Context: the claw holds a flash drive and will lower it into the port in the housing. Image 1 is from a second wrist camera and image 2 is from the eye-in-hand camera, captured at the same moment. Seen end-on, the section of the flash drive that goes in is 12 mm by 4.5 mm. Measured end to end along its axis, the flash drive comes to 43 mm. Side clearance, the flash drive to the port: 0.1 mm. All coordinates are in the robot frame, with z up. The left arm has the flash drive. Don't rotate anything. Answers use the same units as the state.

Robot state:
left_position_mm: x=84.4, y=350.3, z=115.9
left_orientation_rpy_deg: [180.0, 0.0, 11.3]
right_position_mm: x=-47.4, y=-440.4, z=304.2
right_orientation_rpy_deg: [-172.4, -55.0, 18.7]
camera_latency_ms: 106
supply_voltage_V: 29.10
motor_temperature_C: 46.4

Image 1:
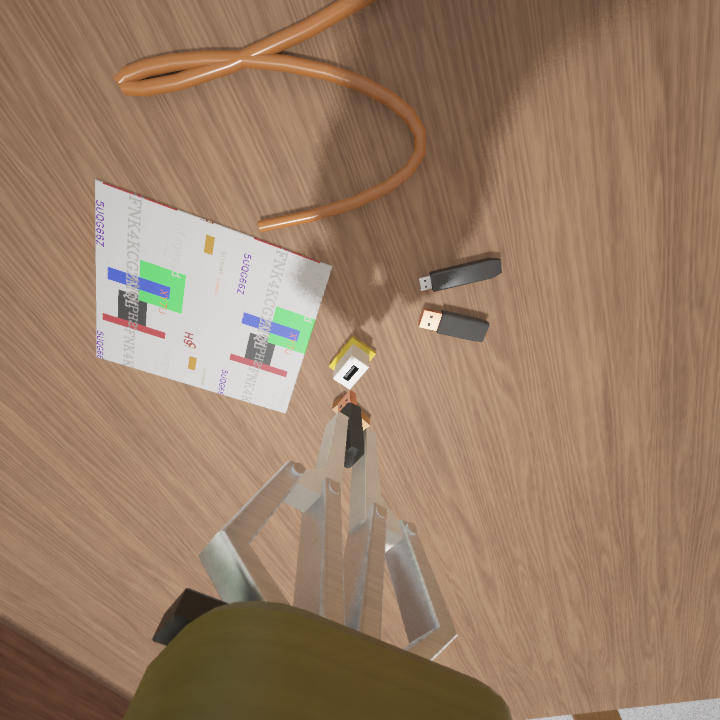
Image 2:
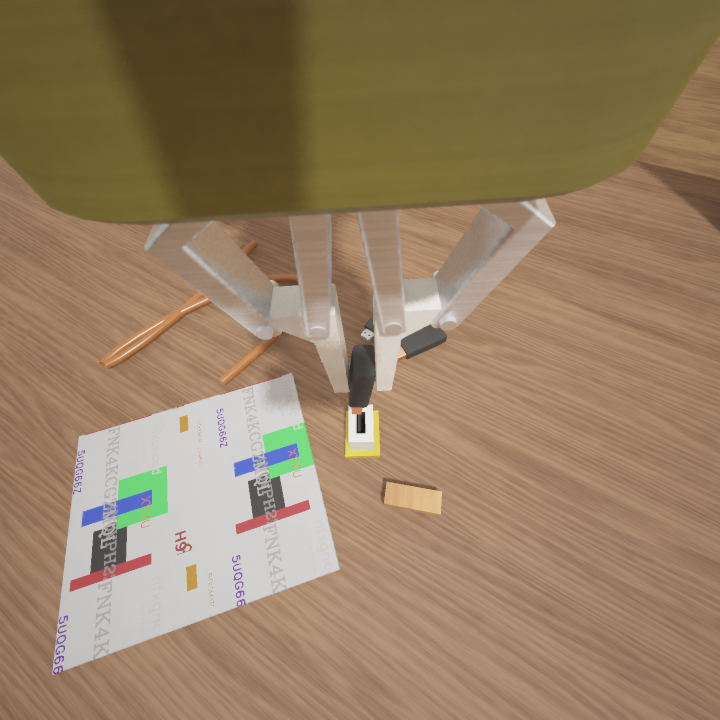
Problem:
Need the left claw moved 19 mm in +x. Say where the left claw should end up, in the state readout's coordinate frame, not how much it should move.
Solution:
x=103.4, y=350.3, z=115.9
